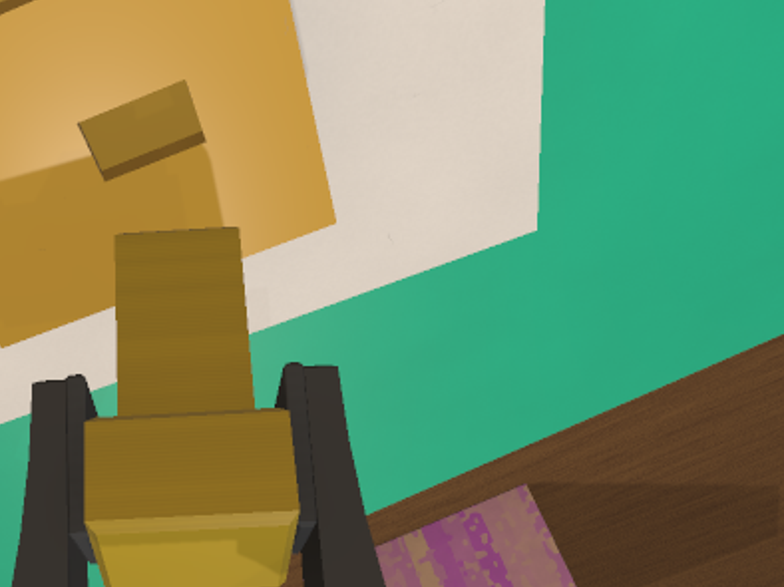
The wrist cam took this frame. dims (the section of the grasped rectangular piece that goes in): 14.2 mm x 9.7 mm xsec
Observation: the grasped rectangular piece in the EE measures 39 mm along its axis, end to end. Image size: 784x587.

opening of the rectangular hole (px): (143, 132)
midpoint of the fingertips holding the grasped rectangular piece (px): (185, 393)
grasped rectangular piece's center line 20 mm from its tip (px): (185, 398)
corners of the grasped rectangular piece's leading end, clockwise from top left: (123, 233), (230, 226), (229, 268), (128, 274)
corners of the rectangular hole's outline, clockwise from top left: (76, 123), (185, 79), (206, 141), (104, 182)
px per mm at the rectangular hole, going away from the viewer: 6.0
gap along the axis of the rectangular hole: 26.7 mm
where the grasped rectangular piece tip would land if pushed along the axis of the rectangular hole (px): (136, 112)
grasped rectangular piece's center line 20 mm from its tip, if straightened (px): (216, 381)

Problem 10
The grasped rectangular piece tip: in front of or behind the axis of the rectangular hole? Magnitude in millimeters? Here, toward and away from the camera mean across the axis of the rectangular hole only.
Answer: in front, 3.5 mm

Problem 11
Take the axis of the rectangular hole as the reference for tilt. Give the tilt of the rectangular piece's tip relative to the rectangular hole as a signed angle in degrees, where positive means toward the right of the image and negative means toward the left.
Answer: +11°

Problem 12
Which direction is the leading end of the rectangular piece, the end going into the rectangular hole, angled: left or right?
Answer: right

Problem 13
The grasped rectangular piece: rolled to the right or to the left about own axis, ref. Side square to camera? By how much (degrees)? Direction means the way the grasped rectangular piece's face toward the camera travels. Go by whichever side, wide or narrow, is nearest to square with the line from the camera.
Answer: 0°

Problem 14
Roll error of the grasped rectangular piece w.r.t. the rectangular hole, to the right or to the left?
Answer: right

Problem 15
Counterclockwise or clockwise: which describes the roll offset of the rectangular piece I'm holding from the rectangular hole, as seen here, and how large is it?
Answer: Clockwise, 14°.

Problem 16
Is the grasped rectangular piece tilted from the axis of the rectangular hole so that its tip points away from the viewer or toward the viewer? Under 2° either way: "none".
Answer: toward

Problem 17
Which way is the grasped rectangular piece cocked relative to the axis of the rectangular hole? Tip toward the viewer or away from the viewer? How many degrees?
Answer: toward, 6°
